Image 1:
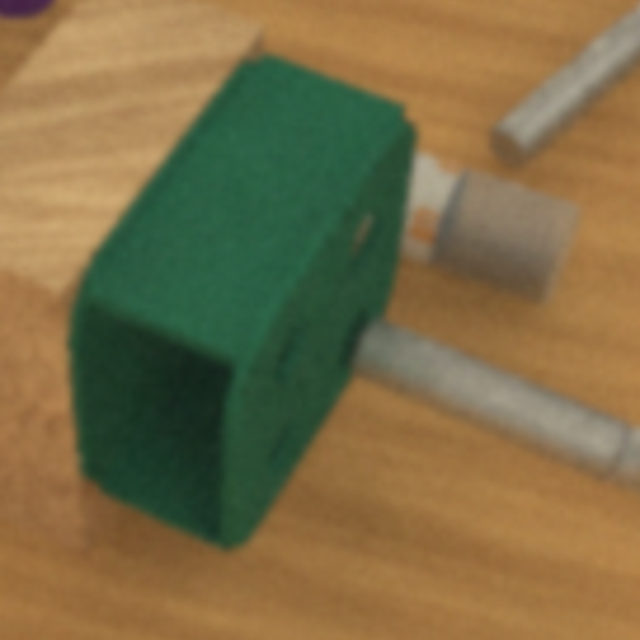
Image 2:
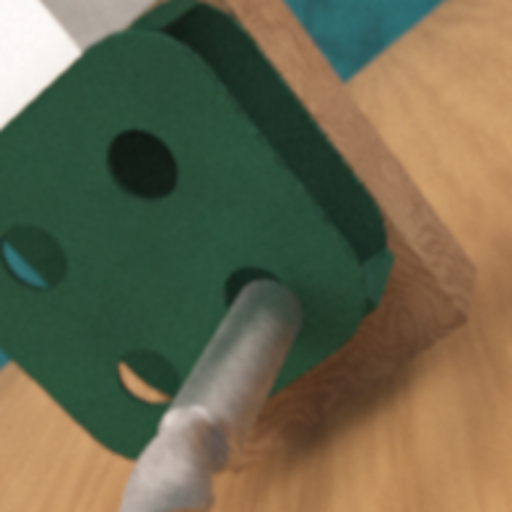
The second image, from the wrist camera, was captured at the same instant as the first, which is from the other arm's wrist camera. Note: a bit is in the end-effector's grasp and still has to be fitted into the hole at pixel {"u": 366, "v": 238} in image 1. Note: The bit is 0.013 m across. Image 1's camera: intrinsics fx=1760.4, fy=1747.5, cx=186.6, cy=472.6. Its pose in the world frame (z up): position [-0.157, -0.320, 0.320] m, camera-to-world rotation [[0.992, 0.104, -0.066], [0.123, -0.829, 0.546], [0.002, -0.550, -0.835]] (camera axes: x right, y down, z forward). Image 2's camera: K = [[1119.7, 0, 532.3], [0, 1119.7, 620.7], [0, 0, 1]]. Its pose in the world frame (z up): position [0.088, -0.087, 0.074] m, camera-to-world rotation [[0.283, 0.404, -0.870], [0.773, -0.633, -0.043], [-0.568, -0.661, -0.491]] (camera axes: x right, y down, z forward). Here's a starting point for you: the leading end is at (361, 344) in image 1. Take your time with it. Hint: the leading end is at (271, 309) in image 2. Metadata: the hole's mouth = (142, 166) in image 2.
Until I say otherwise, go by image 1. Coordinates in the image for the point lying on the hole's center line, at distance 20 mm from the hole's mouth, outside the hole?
(464, 278)
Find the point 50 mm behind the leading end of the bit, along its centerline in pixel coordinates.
(590, 441)
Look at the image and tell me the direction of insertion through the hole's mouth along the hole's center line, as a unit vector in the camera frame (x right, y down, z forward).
[-0.88, -0.40, 0.26]
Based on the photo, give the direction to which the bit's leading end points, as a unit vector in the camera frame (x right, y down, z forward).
[-0.88, -0.40, 0.26]
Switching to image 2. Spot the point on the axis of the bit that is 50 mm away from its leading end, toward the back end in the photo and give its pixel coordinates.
(207, 426)
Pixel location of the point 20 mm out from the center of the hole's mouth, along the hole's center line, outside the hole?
(107, 200)
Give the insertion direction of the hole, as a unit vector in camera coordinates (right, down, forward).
[0.02, -0.61, 0.79]
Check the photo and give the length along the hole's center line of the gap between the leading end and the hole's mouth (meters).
0.0013 m
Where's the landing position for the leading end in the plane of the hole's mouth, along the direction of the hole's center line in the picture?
(272, 306)
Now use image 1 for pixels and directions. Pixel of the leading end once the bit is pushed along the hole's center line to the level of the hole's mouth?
(355, 342)
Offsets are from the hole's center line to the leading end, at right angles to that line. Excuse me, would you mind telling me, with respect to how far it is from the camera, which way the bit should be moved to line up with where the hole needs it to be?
Nearer the camera
